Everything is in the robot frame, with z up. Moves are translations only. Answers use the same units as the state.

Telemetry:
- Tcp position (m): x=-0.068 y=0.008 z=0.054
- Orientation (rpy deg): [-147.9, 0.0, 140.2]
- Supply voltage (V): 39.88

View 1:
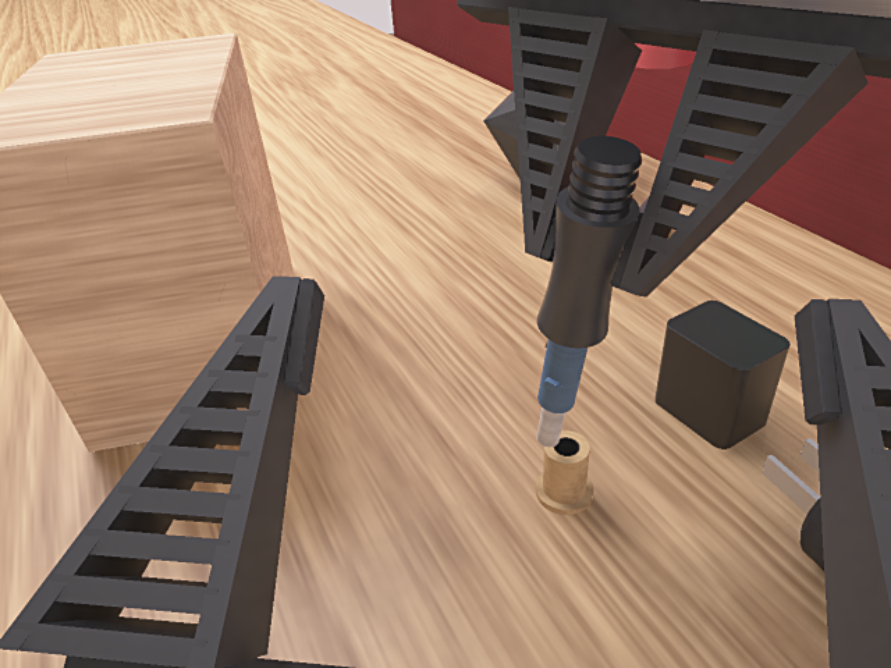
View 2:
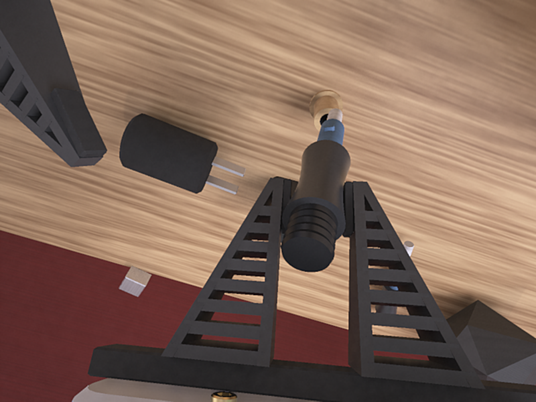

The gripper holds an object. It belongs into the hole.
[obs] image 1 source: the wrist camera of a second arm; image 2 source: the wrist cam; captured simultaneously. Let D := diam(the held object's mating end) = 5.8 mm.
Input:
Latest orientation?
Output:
[-147.9, 0.0, 140.2]

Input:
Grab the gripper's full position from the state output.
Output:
x=-0.068 y=0.008 z=0.054
